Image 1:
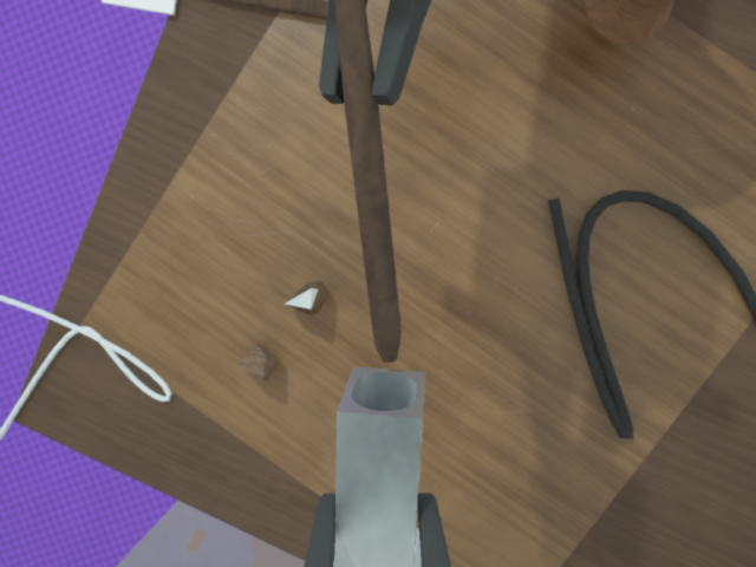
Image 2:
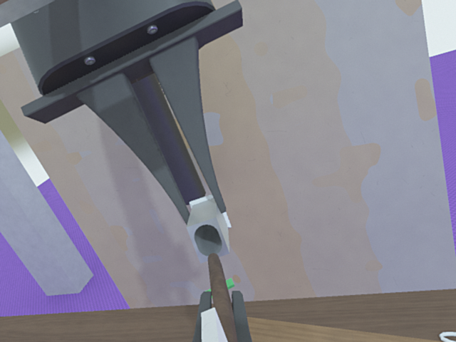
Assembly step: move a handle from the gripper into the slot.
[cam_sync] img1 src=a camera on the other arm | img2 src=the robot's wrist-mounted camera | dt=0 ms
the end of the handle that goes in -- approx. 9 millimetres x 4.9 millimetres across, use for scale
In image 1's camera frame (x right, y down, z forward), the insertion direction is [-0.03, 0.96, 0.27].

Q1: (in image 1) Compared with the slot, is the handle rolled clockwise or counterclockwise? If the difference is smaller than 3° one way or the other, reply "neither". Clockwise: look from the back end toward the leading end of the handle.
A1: neither

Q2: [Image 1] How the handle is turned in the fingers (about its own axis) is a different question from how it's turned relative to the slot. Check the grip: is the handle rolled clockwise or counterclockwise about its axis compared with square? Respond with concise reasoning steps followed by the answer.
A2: Across its leading end, its midline runs from (382, 355) to (397, 354)
Square in the fingers, that would run from (383, 354) to (397, 356)
So it's rolled about 20° counterclockwise
So: counterclockwise

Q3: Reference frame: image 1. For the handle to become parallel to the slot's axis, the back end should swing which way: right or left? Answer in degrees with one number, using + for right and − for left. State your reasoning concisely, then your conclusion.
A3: Leading end at (390, 355)
50 mm back along its center line: (359, 85)
If it were straight, that would be at (401, 82)
The difference has a component of 40.4 px left
At about 6.11 px/mm, that's 40.4 / 6.11 = 6.6 mm
Its back end leans asin(6.6 / 50) = 8° that way, so its leading end points right
So: 8

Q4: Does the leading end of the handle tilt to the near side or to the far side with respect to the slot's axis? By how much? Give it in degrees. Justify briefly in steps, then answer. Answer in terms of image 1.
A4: If it were straight, the handle would be seen about 67° from end-on
It's seen about 58° from end-on
Its back end leans 67 - 58 = 9° to the near side, so its leading end points to the far side
So: far side, 9°

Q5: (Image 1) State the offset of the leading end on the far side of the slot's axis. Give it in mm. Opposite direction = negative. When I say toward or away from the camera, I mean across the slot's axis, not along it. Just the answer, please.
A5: 8.8

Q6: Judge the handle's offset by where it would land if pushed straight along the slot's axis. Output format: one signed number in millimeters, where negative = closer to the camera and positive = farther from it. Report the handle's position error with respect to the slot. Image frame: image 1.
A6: 8.8

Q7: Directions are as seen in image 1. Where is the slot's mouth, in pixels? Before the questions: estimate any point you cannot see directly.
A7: (384, 390)

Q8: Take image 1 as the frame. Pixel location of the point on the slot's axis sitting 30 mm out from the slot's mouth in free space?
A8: (391, 225)

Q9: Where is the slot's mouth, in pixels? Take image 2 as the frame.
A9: (208, 240)

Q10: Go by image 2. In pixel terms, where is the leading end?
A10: (214, 260)

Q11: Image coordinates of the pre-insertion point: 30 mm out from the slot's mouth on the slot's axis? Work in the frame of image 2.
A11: (205, 271)

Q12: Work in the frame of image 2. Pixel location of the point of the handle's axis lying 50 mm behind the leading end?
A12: (221, 300)

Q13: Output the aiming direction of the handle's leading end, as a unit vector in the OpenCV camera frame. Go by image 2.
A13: [-0.08, 0.02, 1.00]

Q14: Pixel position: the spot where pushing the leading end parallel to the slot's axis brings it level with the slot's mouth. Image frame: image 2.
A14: (214, 257)

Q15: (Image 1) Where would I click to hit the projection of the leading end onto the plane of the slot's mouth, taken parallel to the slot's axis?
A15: (389, 369)
